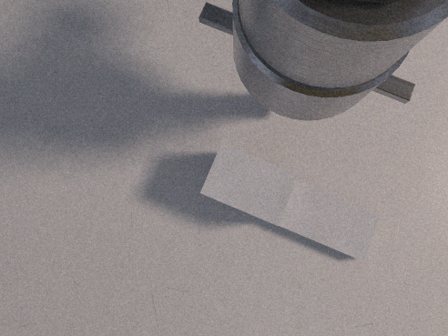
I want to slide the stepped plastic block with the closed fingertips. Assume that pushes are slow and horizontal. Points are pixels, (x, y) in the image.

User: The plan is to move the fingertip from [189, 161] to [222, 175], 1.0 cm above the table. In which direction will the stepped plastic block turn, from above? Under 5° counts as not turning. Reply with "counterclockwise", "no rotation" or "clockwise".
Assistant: no rotation
